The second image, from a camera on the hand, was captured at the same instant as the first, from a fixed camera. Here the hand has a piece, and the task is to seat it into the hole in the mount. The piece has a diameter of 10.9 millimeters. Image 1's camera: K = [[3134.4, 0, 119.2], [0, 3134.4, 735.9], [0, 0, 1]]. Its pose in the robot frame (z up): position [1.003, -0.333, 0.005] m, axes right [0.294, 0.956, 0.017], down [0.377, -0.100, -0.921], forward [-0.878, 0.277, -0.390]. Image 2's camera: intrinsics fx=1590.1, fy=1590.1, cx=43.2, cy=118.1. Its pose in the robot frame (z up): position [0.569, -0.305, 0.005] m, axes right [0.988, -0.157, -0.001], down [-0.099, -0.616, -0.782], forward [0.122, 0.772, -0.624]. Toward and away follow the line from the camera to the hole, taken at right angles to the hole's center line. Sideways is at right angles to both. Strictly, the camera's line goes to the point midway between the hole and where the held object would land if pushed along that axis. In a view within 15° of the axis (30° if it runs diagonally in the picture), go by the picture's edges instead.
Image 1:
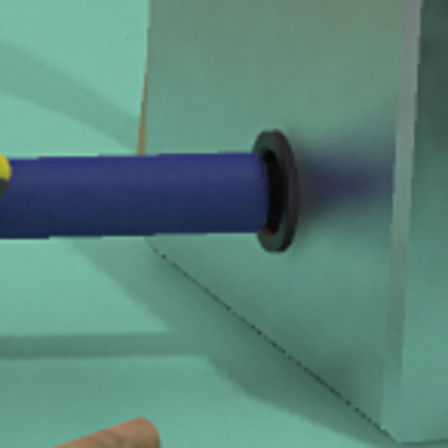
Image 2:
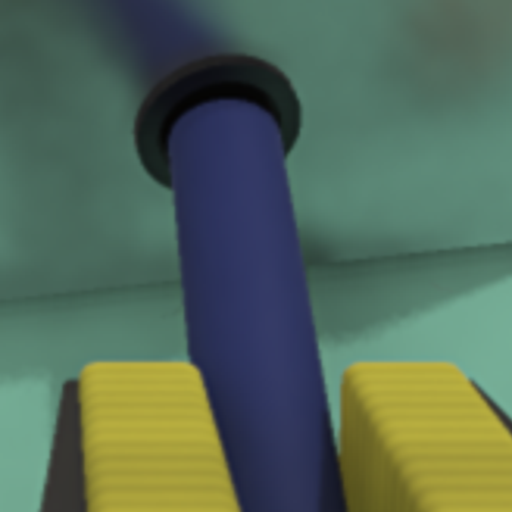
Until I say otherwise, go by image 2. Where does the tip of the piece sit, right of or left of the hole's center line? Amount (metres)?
0.0002 m right

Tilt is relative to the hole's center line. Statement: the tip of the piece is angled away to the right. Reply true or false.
true

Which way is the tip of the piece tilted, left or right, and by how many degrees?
Right, 8.7 degrees
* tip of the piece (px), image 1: [262, 192]
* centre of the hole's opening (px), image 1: [268, 191]
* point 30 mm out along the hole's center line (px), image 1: [57, 203]
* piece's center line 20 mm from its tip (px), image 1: [117, 196]
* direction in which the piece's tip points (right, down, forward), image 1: [0.99, -0.05, 0.13]
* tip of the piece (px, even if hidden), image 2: [223, 136]
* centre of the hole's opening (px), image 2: [219, 131]
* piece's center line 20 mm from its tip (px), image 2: [243, 282]
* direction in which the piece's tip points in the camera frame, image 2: [0.00, -0.63, 0.77]
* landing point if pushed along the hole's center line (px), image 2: [221, 131]
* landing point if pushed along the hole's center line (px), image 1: [268, 191]
